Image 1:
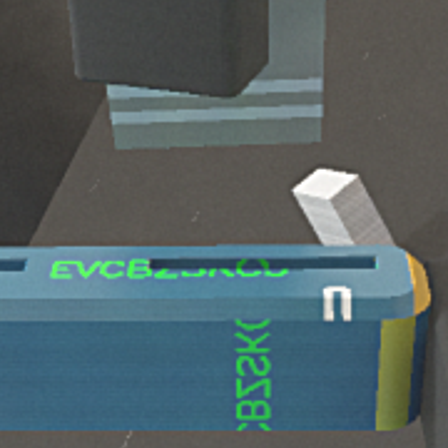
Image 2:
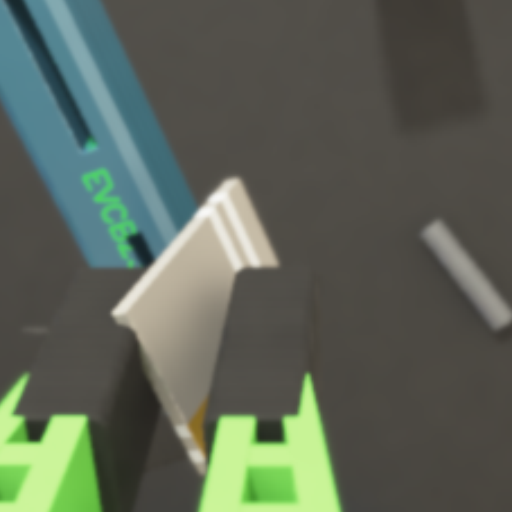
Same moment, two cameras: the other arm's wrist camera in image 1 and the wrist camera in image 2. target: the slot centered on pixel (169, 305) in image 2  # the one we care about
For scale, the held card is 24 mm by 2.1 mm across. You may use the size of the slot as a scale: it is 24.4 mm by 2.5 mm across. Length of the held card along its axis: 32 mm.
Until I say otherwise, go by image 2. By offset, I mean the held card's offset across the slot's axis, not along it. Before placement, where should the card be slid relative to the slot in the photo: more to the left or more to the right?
It should be slid more to the left.

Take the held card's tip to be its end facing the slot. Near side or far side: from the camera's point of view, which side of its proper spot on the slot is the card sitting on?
Near side

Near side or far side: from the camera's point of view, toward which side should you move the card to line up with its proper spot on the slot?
Far side

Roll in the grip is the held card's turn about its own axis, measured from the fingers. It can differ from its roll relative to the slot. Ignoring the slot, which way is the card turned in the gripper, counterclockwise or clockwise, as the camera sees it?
It's turned counterclockwise in the gripper.

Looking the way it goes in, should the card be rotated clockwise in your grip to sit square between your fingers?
Yes

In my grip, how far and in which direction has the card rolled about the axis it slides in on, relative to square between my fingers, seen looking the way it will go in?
21.4° counterclockwise

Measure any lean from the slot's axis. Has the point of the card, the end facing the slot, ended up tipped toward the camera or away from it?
Toward the camera

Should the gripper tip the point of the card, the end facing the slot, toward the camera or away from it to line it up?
Away from it

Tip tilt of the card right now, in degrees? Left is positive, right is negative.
-16.0°
